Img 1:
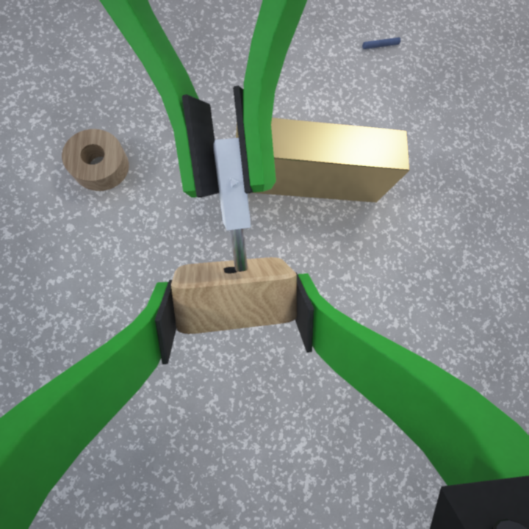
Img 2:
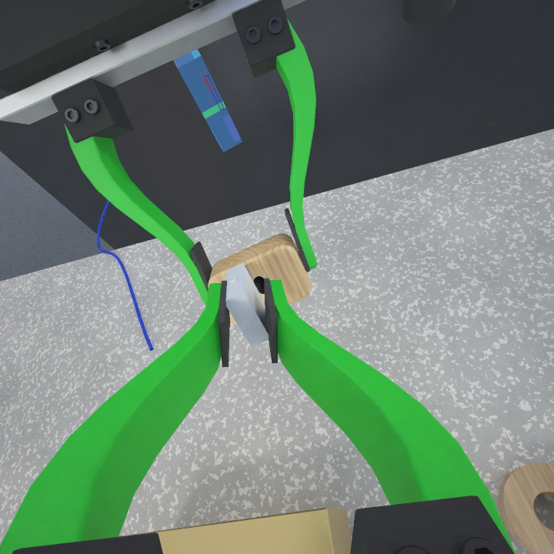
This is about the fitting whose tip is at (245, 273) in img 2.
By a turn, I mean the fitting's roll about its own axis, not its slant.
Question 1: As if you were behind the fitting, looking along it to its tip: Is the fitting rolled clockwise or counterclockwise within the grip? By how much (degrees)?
Counterclockwise, 24°
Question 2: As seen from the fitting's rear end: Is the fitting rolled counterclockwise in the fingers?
Yes
